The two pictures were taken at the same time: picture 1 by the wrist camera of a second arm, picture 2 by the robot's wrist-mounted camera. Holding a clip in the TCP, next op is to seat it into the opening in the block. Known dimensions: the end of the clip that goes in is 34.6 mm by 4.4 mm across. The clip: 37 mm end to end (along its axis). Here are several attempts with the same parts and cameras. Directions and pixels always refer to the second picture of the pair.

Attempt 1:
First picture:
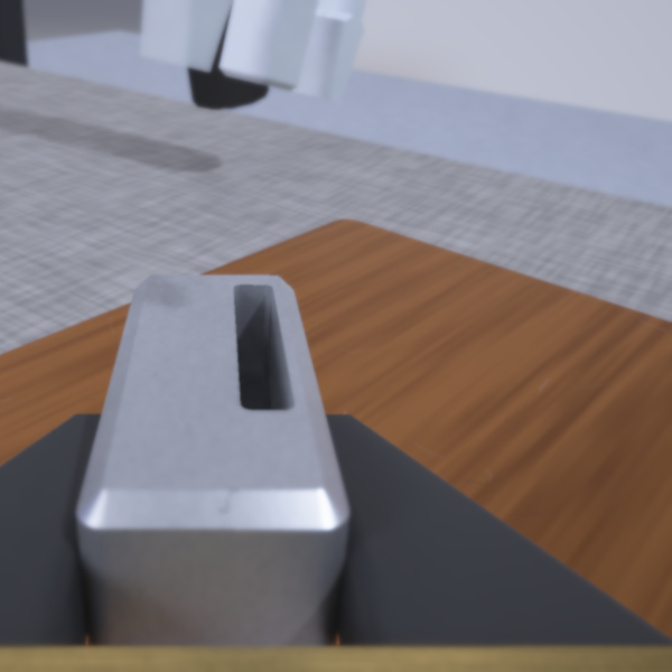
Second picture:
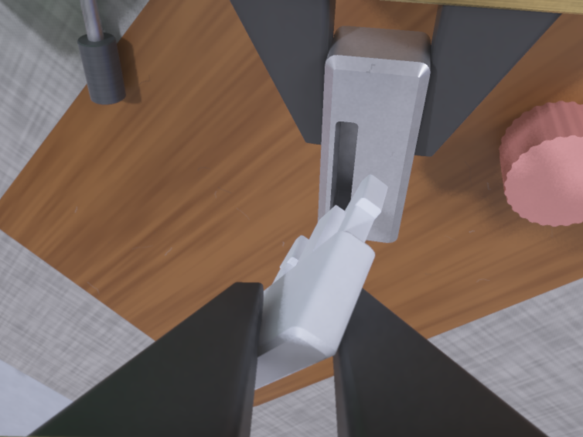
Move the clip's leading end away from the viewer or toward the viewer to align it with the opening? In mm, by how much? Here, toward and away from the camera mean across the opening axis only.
15.8 mm away
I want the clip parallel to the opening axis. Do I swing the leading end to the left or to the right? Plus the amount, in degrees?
12° left
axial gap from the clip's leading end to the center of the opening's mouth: 31.8 mm

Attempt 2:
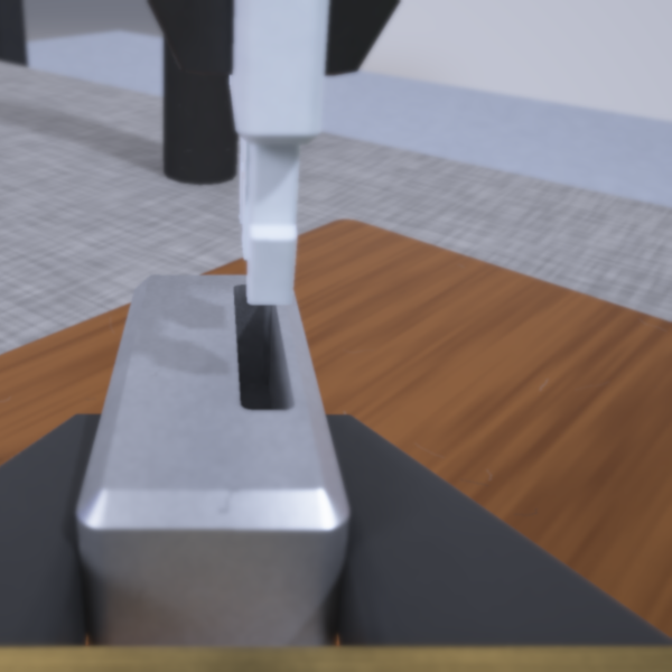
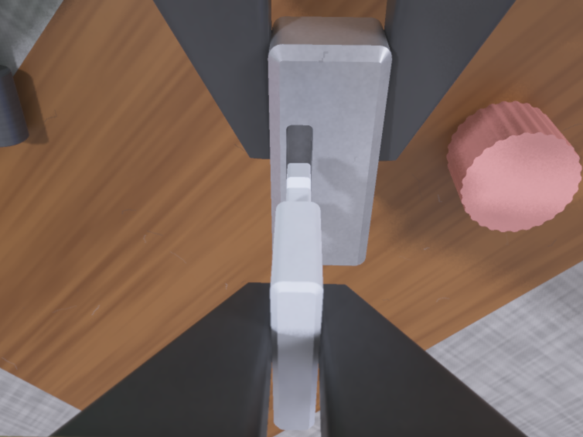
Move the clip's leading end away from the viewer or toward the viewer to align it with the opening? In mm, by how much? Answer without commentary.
0.0 mm
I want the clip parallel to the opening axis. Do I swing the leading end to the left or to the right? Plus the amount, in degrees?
0°
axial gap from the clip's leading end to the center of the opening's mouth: 10.7 mm

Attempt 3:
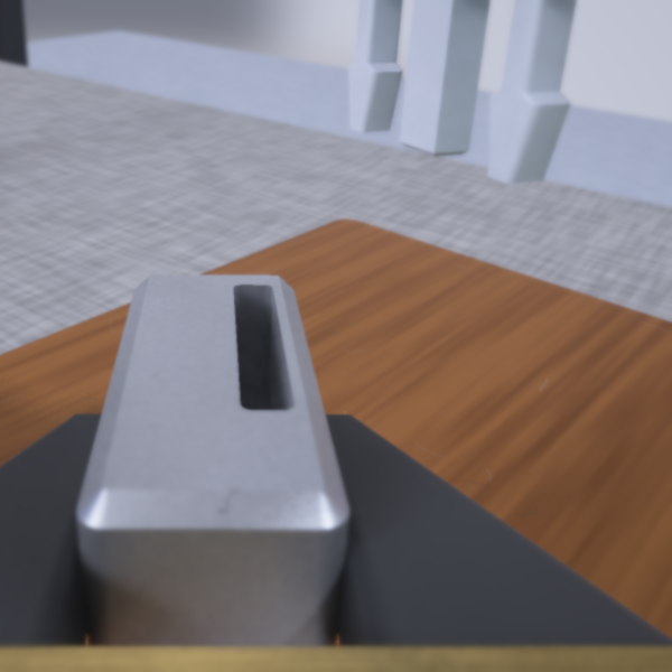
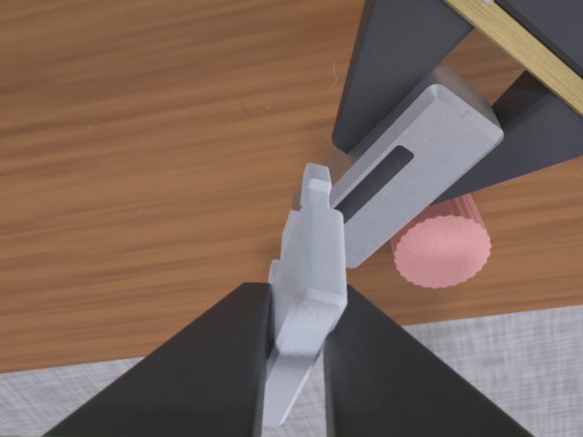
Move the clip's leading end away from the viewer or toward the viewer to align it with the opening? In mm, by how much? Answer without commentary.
11.7 mm away
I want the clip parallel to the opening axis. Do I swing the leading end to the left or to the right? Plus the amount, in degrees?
0°
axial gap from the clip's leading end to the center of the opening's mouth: 23.0 mm

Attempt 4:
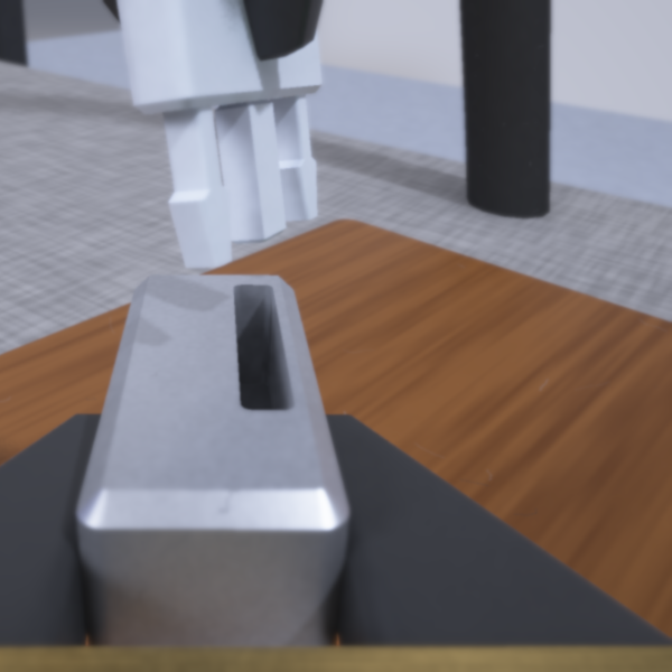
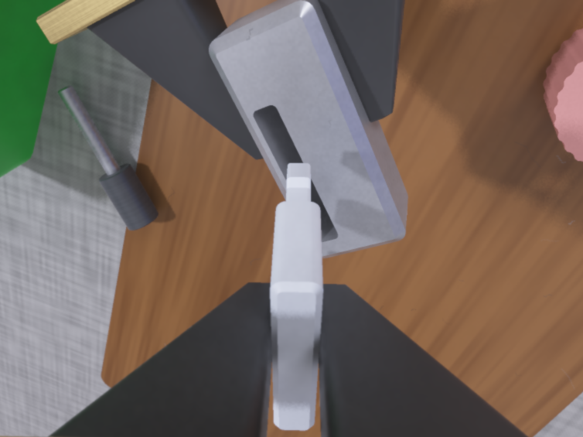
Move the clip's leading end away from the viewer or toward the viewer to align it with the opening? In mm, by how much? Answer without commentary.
3.9 mm toward
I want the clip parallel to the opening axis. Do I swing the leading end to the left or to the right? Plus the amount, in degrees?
12° right
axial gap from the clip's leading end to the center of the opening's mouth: 11.0 mm
